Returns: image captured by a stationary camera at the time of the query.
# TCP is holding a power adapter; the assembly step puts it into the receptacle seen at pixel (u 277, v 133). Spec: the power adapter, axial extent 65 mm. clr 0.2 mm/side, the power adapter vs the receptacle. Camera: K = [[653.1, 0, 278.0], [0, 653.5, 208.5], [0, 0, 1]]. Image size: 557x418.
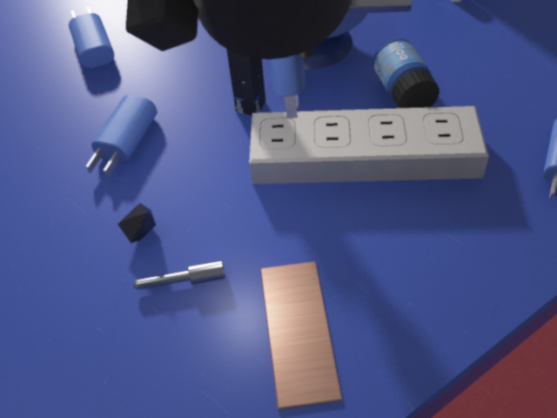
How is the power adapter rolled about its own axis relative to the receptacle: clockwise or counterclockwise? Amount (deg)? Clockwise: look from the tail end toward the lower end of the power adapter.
Clockwise, 3°
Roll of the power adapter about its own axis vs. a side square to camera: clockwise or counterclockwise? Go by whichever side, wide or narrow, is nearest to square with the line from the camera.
Clockwise
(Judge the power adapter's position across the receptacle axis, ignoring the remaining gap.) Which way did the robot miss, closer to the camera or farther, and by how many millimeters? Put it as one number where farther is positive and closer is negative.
-8.2 mm
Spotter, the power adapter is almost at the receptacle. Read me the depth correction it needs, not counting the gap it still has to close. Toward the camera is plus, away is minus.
-8.2 mm
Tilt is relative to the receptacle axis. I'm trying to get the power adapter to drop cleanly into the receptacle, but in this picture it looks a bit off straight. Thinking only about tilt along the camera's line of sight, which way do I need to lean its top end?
Toward the camera
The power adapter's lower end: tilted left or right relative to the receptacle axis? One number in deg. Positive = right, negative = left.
3
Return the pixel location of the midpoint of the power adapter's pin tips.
(292,112)
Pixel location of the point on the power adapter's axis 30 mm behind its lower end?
(287,66)
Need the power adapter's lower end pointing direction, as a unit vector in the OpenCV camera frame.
[0.12, 0.79, 0.61]
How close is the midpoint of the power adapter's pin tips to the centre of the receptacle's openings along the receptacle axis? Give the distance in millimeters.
24.0 mm
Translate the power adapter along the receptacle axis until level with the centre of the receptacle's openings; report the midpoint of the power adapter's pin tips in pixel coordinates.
(294,141)
